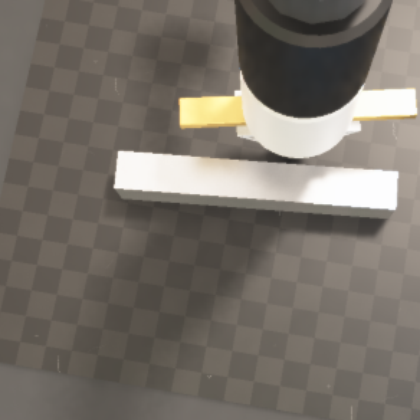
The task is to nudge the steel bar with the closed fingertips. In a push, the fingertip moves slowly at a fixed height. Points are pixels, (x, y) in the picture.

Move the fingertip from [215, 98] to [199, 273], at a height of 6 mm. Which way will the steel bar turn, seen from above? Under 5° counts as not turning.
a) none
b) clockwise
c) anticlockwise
c
